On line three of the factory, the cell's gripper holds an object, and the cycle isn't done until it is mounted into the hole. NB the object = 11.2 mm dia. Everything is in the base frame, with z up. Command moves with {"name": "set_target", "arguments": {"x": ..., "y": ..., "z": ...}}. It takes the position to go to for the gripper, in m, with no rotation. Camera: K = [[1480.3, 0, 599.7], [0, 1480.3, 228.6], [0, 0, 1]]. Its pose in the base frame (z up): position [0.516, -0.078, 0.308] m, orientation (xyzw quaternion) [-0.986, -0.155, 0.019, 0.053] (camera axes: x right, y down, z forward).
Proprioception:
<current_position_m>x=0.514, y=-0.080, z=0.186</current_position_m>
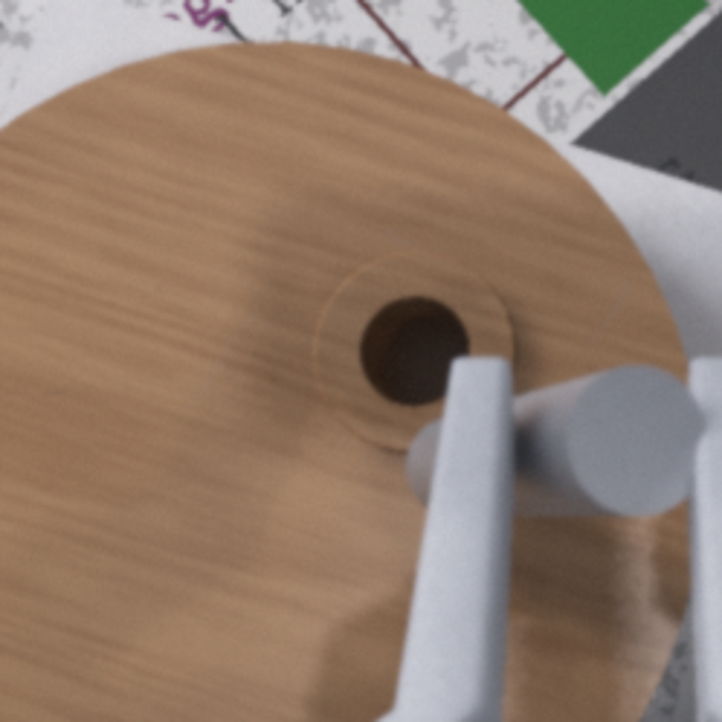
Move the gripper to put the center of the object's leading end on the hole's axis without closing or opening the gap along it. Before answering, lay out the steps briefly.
Now at x=0.514, y=-0.080, z=0.186
Move by x=-0.009, y=0.011, z=-0.001
x: 0.514 - 0.009 = 0.505
y: -0.080 + 0.011 = -0.069
z: 0.186 - 0.001 = 0.185
Answer: {"name": "set_target", "arguments": {"x": 0.505, "y": -0.069, "z": 0.185}}

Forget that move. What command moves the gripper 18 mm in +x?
{"name": "set_target", "arguments": {"x": 0.532, "y": -0.080, "z": 0.186}}
